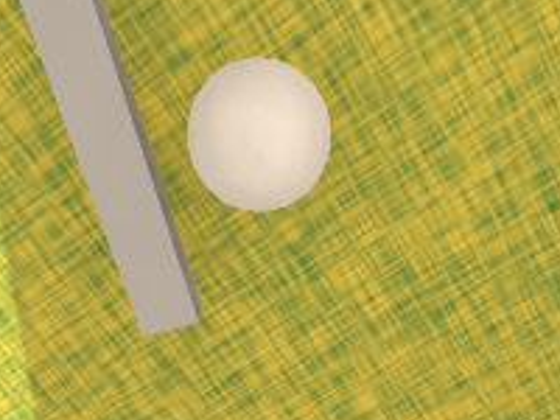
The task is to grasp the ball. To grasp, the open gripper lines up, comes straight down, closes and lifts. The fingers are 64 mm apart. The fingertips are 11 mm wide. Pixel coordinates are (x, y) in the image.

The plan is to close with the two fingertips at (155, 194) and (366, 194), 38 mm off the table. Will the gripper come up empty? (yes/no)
yes
